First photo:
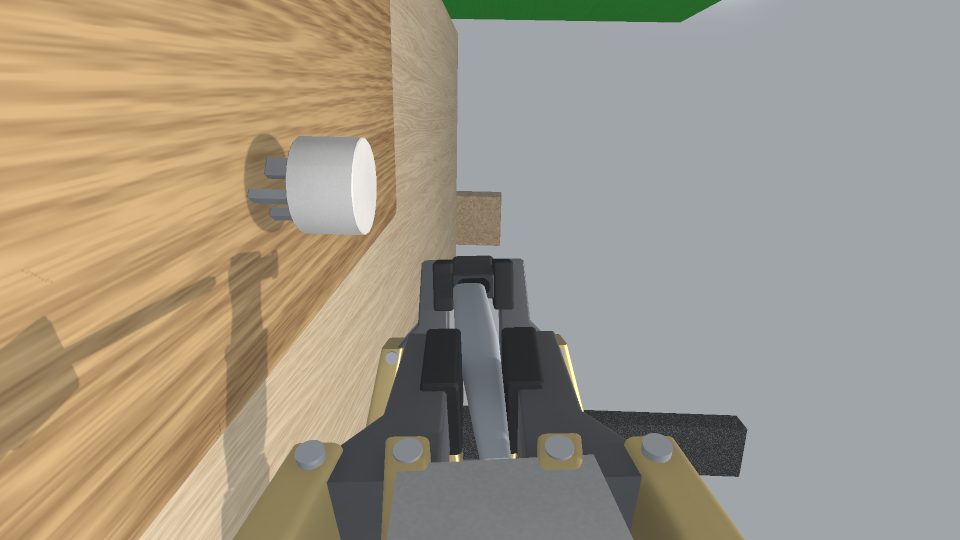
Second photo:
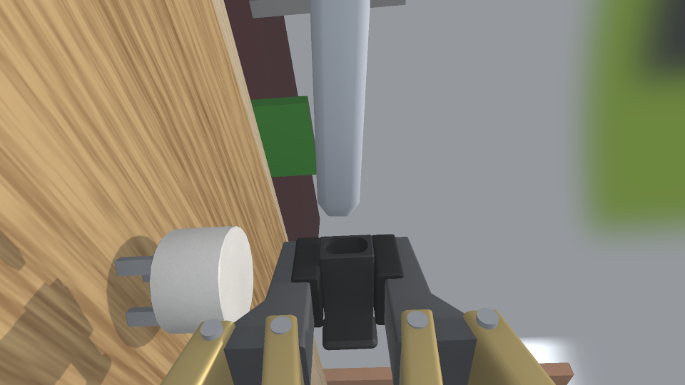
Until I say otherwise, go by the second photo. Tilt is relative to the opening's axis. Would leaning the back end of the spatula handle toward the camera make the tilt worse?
Yes
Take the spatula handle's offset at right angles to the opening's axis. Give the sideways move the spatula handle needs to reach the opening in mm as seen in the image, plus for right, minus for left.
+1.6 mm
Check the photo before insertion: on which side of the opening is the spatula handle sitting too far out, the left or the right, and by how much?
The left, 1.6 mm
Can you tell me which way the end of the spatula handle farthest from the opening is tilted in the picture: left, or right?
Right
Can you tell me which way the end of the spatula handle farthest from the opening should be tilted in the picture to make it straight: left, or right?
Left
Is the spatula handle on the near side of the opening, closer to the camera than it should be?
No
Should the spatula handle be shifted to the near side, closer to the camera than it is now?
Yes
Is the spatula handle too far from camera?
Yes
